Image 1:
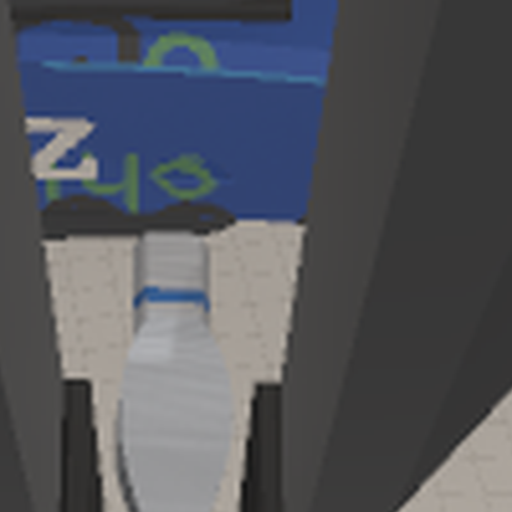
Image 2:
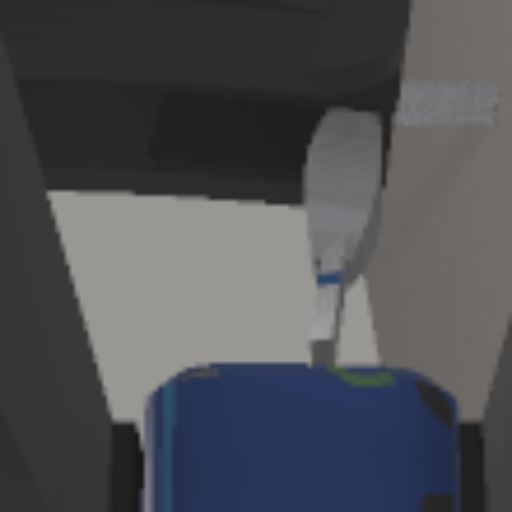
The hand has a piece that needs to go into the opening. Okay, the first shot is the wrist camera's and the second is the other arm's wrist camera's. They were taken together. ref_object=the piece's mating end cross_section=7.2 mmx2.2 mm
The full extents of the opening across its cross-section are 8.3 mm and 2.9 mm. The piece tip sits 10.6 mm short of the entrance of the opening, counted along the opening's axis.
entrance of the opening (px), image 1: [189, 171]
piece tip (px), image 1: [173, 239]
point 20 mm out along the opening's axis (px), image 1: [174, 323]
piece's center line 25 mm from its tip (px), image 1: [172, 471]
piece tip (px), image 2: [321, 355]
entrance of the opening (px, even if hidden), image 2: [336, 458]
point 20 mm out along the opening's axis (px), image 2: [335, 277]
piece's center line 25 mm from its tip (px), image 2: [349, 159]
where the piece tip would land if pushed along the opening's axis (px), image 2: [322, 455]
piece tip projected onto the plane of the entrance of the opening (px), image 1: [181, 161]
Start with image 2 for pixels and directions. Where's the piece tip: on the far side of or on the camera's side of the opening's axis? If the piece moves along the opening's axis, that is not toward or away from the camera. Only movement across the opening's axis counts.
camera's side
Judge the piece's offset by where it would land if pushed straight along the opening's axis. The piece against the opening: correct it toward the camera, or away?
away
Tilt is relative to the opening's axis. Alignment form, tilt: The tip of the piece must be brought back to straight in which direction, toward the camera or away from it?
The tip must be brought back 4.5° away from the camera.
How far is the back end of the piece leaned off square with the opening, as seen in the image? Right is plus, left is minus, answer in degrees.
7.0°
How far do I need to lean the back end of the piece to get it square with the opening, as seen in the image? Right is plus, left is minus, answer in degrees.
-7.0°
